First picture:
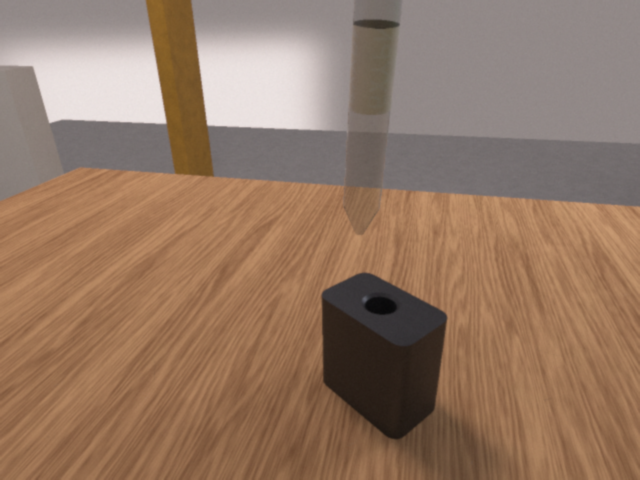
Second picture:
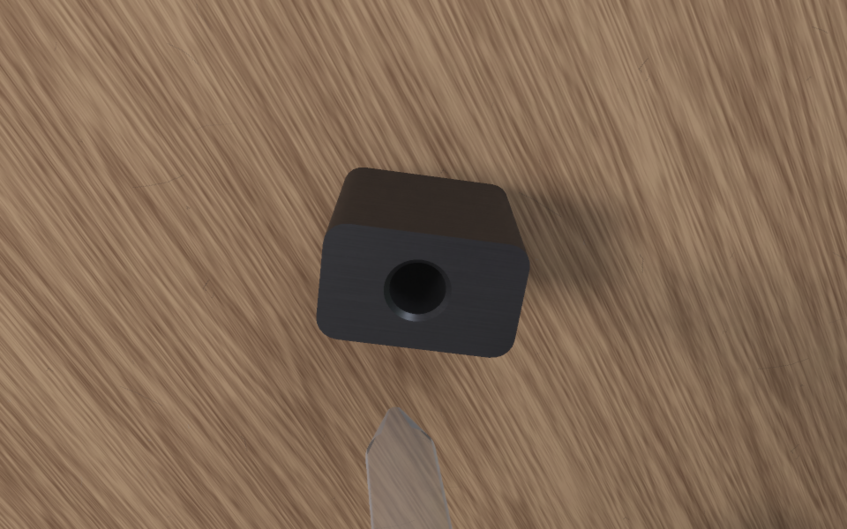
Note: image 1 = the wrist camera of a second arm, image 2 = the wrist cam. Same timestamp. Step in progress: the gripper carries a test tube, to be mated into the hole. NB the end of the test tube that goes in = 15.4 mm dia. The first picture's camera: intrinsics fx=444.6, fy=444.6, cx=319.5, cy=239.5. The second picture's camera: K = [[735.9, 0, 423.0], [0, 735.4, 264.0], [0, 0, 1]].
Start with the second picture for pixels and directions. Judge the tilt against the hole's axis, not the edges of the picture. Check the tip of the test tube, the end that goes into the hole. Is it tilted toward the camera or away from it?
Toward the camera
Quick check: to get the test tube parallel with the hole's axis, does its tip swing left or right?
Right
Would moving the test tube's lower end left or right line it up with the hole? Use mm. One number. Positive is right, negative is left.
5
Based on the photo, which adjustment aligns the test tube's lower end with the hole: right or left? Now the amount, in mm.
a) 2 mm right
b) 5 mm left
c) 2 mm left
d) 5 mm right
d
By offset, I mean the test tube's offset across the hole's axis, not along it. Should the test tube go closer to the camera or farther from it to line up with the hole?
Closer
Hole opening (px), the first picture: (380, 303)
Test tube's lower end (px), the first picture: (359, 232)
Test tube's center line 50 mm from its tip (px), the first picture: (368, 122)
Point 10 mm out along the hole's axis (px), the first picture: (381, 286)
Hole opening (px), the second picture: (417, 291)
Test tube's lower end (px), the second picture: (394, 413)
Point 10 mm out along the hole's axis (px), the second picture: (417, 306)
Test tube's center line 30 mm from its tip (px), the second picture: (409, 511)
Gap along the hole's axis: 42 mm
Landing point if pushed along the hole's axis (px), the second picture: (400, 330)
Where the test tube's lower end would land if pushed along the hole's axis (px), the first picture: (357, 310)
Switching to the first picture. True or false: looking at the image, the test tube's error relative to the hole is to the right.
False
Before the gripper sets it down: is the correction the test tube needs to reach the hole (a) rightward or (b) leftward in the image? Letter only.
a
